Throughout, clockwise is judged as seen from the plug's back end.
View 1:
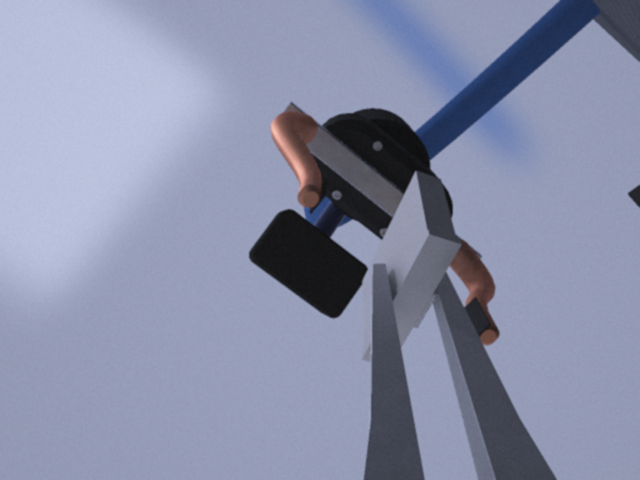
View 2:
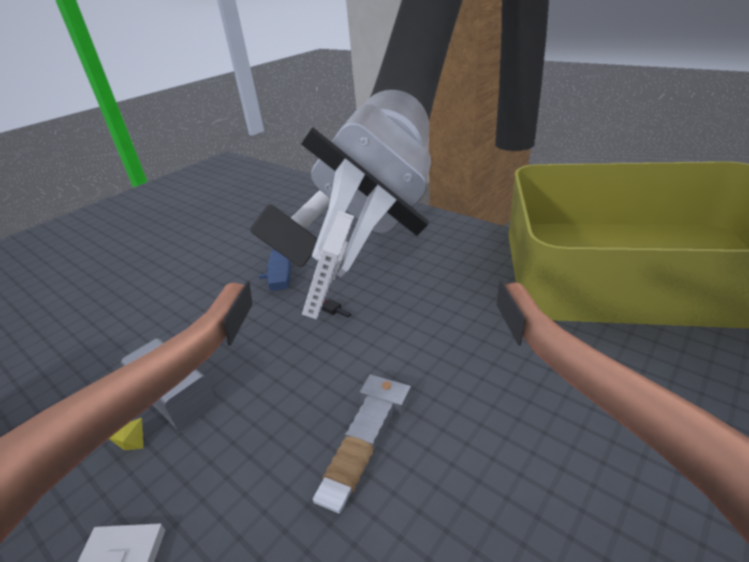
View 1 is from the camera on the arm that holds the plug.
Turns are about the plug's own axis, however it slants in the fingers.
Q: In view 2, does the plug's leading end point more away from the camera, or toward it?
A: Toward
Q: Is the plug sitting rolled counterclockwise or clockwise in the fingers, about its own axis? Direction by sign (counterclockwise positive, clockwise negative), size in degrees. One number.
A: -19
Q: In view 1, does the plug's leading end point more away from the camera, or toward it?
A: Away
